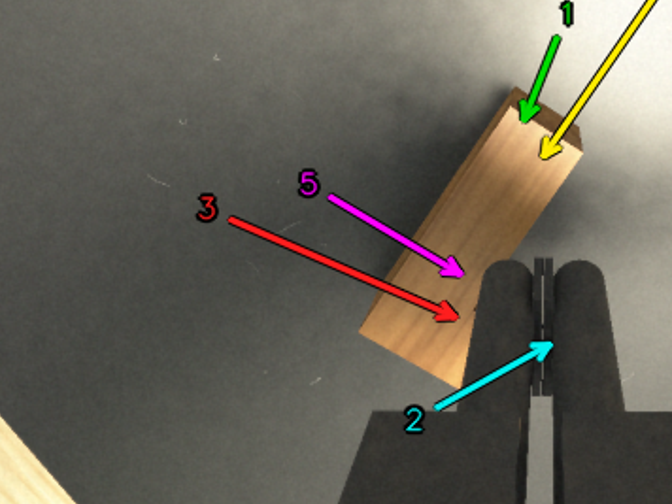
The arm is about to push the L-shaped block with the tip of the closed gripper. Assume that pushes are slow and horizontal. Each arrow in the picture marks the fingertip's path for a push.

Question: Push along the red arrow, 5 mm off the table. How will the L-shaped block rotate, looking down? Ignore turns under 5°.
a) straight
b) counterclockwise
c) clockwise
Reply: b
